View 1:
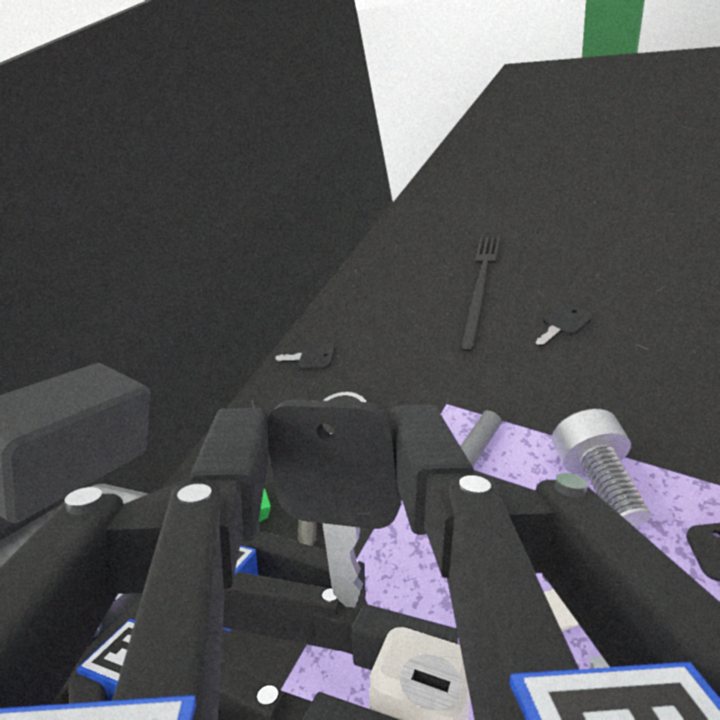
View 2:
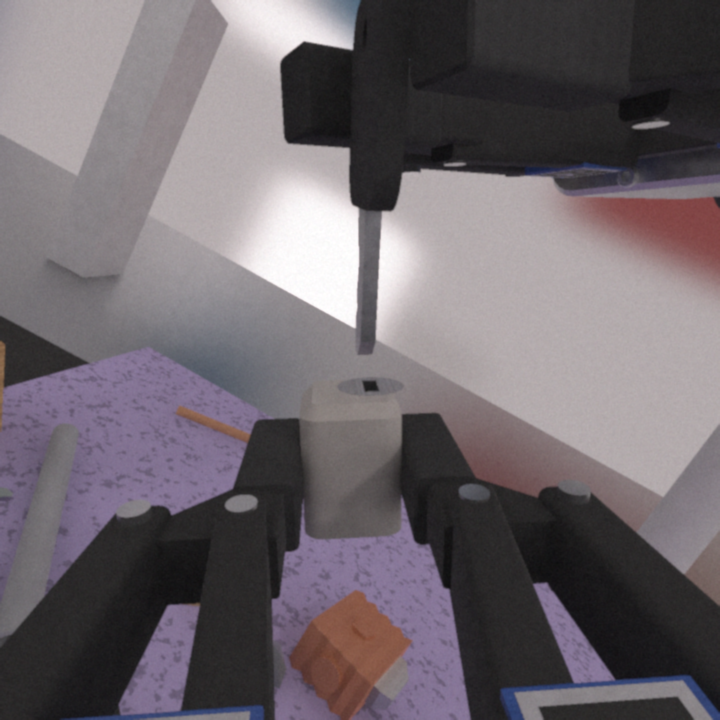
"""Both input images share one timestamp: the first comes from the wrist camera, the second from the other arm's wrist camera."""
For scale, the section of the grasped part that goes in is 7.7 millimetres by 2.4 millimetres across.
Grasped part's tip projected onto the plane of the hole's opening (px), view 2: (364, 419)
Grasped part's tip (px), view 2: (363, 352)
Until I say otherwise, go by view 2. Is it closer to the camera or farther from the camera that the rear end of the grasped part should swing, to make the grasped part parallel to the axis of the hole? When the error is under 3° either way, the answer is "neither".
Farther
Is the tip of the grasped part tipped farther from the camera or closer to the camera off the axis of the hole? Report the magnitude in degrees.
Farther, 6°
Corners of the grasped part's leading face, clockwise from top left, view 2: (355, 350), (369, 350), (372, 354), (357, 354)
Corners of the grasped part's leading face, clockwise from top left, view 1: (348, 598), (357, 600), (354, 607), (345, 606)
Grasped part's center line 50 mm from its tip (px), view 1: (325, 406)
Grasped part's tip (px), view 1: (351, 603)
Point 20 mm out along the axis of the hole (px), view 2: (369, 289)
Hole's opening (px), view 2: (370, 386)
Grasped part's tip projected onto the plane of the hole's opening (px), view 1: (351, 642)
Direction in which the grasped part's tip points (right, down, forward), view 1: [0.10, 0.95, 0.31]
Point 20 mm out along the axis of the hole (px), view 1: (436, 608)
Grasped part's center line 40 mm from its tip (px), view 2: (375, 77)
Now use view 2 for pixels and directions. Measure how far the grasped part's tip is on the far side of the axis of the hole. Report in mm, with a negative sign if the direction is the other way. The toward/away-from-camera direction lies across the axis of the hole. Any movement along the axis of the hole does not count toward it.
-20.5
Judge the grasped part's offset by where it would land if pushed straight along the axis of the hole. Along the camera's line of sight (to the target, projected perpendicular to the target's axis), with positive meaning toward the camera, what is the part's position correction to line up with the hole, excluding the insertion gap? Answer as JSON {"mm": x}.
{"mm": -20.5}
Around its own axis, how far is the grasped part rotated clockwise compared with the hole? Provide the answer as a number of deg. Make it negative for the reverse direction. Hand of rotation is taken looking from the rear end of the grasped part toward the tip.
-4
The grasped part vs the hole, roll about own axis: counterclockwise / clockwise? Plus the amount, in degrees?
Counterclockwise, 4°
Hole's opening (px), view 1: (430, 680)
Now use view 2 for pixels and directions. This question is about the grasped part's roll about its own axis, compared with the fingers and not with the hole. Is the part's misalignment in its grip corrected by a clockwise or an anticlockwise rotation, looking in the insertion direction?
Anticlockwise
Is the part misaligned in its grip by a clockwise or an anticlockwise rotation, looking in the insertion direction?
Clockwise
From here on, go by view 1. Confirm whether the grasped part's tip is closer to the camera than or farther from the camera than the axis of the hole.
Farther
